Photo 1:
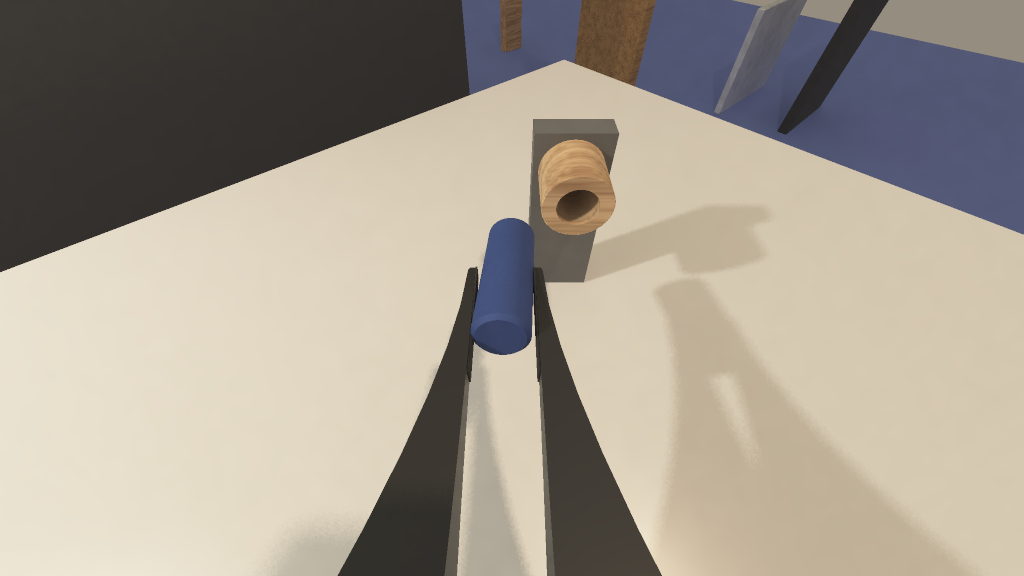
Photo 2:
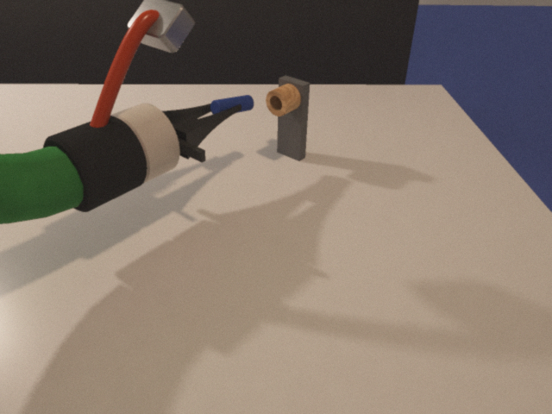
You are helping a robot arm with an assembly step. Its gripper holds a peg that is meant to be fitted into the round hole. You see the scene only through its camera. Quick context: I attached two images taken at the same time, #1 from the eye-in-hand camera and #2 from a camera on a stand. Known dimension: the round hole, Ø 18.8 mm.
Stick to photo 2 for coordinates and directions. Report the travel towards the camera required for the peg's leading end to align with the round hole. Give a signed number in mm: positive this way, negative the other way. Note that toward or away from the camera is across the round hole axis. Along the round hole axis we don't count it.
24.9
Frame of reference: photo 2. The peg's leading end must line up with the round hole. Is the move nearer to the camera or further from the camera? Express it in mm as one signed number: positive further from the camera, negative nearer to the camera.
-24.9
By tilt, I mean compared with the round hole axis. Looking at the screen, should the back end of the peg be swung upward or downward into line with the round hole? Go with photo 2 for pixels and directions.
downward
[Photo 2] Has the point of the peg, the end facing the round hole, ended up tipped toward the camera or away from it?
Away from it
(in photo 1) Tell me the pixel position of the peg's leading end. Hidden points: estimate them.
(511, 235)
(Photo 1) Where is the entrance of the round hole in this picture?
(578, 208)
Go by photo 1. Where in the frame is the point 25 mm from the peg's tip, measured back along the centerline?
(507, 275)
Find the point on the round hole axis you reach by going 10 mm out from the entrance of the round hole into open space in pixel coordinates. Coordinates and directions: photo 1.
(580, 223)
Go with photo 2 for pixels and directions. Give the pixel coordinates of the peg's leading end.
(249, 102)
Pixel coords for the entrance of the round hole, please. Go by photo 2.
(275, 103)
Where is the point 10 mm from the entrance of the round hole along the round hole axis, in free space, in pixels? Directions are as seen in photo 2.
(270, 106)
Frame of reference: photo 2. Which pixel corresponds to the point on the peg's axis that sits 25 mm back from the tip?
(234, 105)
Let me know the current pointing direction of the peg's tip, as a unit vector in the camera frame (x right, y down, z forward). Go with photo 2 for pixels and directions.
[0.67, -0.27, 0.69]
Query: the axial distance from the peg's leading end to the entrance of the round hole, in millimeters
15.1
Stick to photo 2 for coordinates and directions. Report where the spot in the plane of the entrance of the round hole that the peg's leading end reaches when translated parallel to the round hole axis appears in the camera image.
(257, 98)
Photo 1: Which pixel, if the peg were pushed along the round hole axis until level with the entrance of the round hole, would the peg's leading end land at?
(511, 212)
